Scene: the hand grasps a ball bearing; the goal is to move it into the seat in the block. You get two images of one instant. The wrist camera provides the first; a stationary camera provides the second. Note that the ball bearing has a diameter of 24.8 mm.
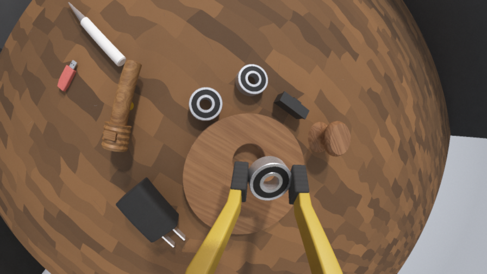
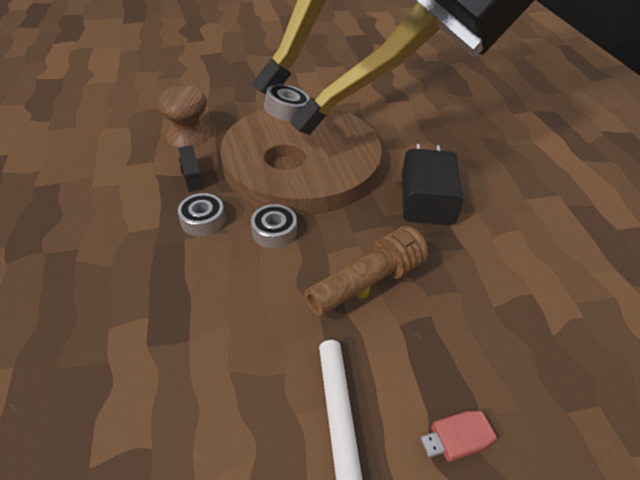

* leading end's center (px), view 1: [267, 174]
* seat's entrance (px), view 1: [249, 160]
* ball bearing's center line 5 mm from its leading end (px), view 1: [269, 178]
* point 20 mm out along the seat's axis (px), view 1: [258, 166]
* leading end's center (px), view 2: [285, 110]
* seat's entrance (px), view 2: [285, 156]
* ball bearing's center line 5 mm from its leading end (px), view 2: [287, 102]
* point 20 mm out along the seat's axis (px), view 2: [284, 128]
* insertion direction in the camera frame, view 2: [-0.02, 0.69, 0.72]
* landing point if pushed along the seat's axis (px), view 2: [286, 152]
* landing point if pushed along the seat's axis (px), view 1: [252, 164]
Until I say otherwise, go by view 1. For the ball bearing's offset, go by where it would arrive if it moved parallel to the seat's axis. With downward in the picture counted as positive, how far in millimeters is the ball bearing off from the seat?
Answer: +3.2 mm
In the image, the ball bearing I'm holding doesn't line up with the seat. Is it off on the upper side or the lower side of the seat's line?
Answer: lower
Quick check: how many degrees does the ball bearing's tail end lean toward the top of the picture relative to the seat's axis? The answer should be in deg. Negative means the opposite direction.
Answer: -13.2
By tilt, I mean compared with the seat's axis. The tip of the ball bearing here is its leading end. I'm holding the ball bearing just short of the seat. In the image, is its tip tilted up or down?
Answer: Up
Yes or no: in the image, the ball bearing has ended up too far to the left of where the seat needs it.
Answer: No
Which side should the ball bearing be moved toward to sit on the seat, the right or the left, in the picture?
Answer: left
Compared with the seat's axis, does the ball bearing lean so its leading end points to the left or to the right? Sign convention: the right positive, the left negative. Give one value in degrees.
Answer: 7.7
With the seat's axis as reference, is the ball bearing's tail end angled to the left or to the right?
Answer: left
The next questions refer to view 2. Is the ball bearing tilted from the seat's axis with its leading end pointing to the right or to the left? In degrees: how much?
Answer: 14.8° left
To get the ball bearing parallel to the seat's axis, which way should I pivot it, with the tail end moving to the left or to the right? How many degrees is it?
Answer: 14.8° left
